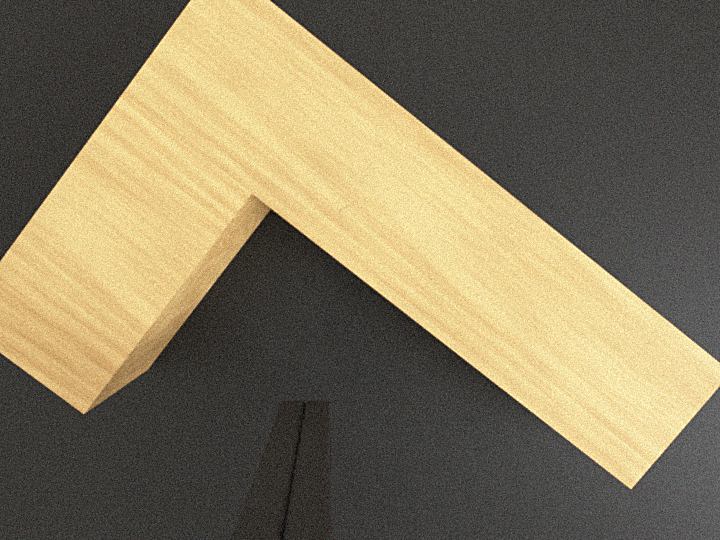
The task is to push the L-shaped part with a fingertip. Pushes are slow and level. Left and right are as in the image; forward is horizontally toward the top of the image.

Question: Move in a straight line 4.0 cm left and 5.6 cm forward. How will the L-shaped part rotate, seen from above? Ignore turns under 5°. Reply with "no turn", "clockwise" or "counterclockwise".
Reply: clockwise

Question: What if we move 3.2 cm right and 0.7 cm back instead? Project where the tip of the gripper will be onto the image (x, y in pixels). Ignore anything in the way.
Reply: (478, 456)
